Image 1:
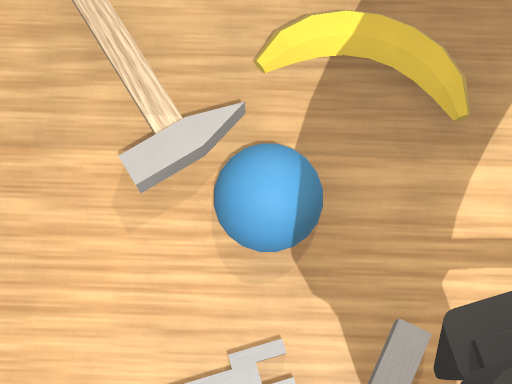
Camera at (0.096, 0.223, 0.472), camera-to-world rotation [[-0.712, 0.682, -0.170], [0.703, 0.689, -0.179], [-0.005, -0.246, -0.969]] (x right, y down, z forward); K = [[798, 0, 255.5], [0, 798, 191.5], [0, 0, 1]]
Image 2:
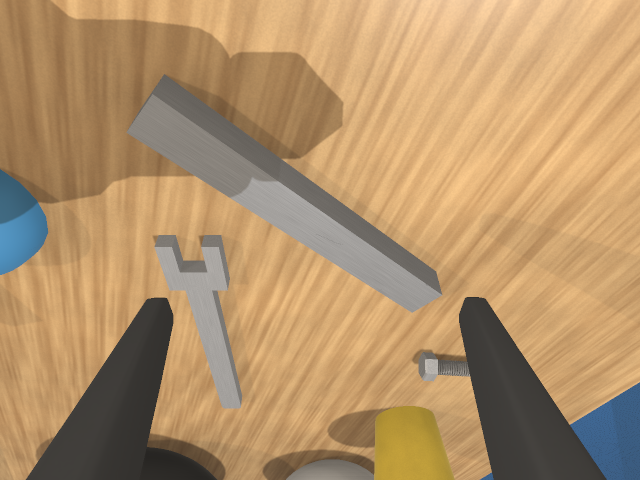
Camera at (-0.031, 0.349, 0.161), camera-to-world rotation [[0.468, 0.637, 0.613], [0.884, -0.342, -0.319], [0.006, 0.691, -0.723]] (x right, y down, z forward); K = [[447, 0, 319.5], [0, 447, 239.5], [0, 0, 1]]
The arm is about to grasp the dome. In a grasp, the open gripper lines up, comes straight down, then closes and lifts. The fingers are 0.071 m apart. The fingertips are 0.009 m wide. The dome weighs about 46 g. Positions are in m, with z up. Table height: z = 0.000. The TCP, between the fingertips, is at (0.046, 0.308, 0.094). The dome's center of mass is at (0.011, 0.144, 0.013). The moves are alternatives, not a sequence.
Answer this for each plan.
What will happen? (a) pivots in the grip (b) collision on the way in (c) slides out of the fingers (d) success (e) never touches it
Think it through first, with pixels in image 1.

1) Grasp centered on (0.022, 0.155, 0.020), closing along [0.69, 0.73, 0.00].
Open fingertips: (267, 157) and (271, 276)
Their height above the table: 0.020 m
Way in: a finger hits the dome at (263, 153).
Answer: b

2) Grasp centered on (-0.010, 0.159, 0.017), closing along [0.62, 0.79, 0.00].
Open fingertips: (304, 127) and (319, 243)
Their height above the table: 0.017 m
Way in: clear.
The fingers overlap it by 0.009 m from their tips.
They meet a corner or a slope.
That's too steep for friction to hold.
Answer: c
